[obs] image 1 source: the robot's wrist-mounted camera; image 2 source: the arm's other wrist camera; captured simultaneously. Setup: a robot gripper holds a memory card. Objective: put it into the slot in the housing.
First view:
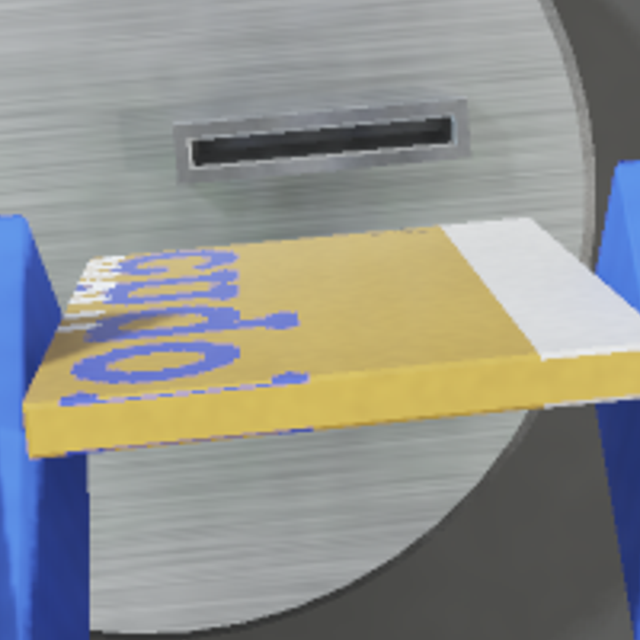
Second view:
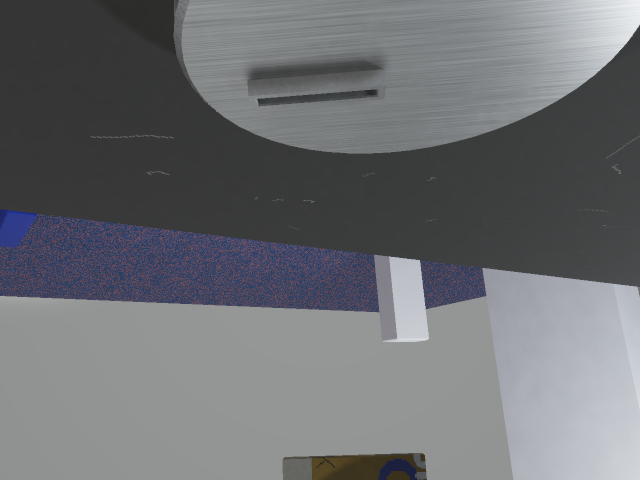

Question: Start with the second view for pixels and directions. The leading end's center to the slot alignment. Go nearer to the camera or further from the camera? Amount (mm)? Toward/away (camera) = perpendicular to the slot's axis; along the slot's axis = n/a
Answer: nearer, 1 mm
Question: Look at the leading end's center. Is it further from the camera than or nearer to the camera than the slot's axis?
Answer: further
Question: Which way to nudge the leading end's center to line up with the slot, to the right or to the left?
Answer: left
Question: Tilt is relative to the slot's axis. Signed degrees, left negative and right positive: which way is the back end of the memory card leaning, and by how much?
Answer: -2°
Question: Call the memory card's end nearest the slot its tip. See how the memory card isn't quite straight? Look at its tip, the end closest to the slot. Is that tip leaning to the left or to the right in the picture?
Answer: Right
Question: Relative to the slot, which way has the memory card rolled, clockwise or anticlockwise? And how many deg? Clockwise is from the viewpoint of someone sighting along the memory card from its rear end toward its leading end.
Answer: 0 deg
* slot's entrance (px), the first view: (322, 141)
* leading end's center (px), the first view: (312, 256)
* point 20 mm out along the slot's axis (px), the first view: (327, 166)
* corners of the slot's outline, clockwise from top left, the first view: (190, 140), (451, 117), (453, 142), (193, 166)
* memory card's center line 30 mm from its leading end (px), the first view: (348, 387)
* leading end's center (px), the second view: (353, 455)
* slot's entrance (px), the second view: (317, 97)
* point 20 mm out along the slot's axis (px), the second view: (324, 190)
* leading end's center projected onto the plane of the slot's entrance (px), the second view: (326, 99)
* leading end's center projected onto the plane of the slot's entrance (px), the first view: (302, 135)
